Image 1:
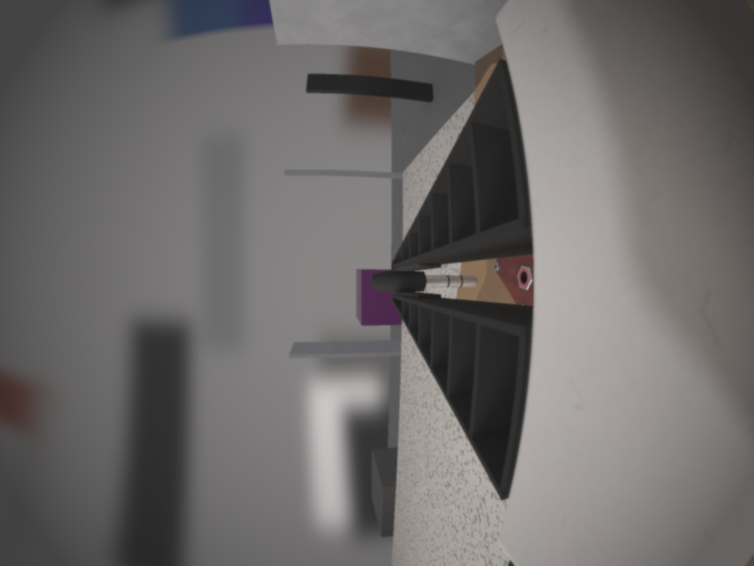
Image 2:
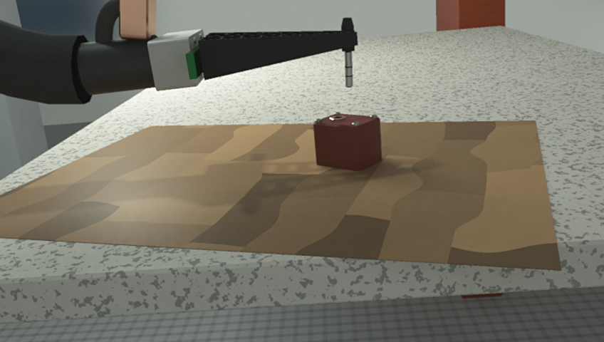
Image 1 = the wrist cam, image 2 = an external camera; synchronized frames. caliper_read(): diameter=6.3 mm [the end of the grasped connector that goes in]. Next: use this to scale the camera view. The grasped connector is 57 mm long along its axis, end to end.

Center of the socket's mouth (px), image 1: (523, 277)
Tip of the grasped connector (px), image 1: (475, 281)
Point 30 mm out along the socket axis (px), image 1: (476, 277)
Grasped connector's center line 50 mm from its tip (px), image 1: (384, 281)
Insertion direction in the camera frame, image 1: [0.99, 0.00, 0.16]
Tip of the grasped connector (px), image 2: (349, 87)
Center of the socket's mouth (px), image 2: (338, 117)
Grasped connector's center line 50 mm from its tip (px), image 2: (347, 26)
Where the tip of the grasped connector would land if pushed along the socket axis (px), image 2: (351, 115)
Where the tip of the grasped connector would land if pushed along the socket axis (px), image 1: (512, 281)

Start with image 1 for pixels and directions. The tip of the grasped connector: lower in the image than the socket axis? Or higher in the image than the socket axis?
Lower

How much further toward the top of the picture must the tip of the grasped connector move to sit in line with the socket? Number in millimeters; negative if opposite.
2.1

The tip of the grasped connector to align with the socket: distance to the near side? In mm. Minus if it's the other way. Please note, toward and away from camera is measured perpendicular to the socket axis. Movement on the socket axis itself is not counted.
11.4

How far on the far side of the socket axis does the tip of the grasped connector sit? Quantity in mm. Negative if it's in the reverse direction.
11.4

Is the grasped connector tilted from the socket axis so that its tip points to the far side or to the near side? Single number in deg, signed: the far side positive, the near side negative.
-2
